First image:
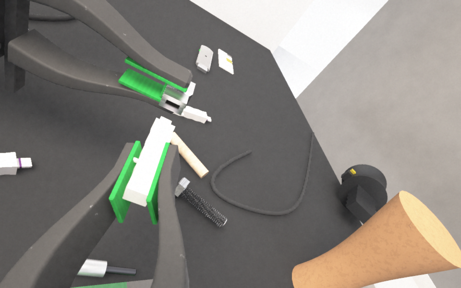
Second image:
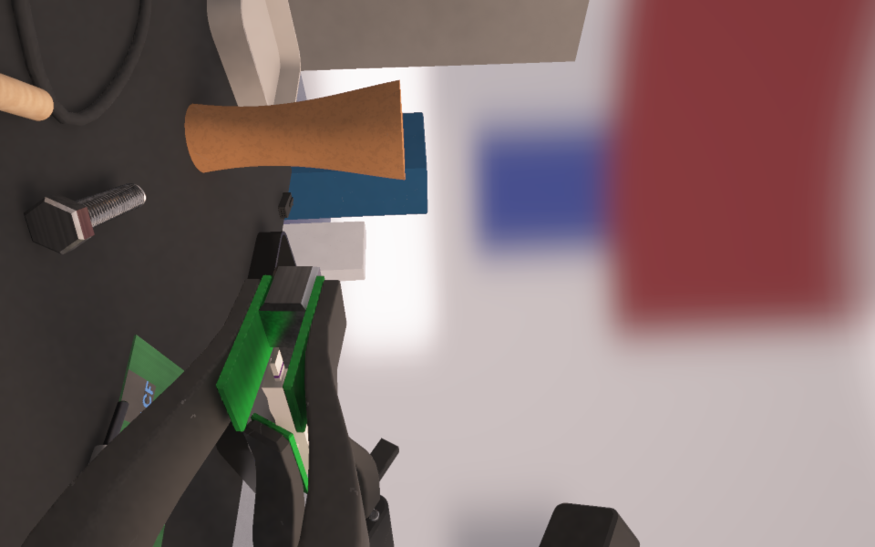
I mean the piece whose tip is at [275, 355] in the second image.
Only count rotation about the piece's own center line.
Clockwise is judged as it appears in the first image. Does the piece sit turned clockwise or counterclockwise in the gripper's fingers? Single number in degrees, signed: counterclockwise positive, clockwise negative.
-29.1
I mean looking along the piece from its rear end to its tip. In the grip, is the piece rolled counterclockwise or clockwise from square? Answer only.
clockwise
